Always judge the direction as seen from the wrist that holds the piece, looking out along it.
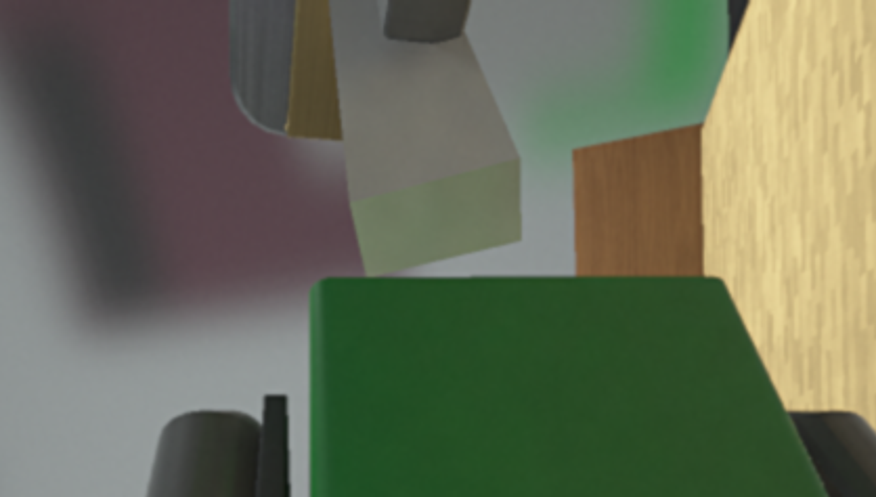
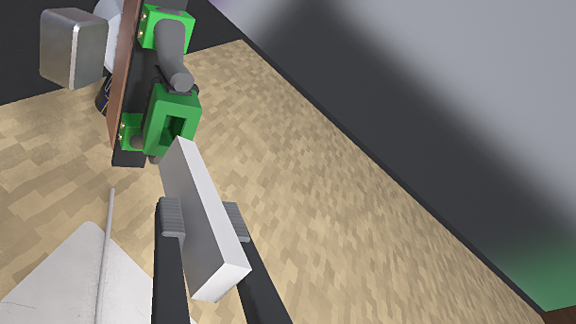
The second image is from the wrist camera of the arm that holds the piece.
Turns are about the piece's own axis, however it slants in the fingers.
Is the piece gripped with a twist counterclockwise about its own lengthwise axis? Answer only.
No

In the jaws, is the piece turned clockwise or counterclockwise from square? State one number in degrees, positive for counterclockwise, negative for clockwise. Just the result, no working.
-21
